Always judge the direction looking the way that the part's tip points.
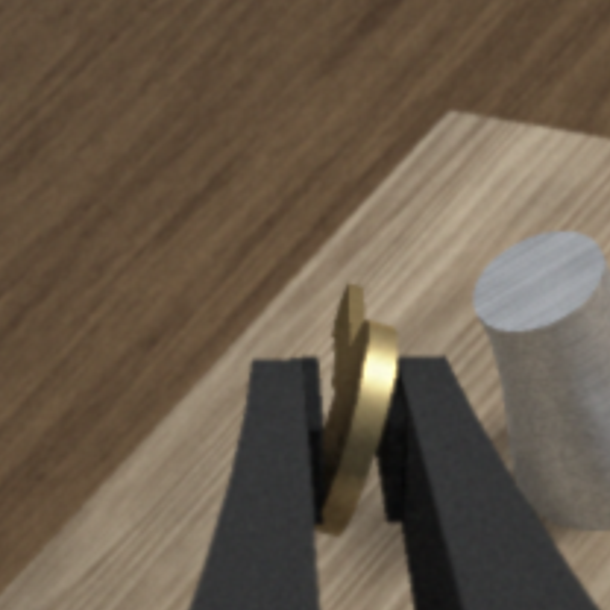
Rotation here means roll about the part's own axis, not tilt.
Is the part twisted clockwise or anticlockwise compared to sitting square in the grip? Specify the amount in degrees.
Clockwise, 17 degrees
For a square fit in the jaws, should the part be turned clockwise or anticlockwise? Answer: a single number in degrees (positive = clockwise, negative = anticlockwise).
-17
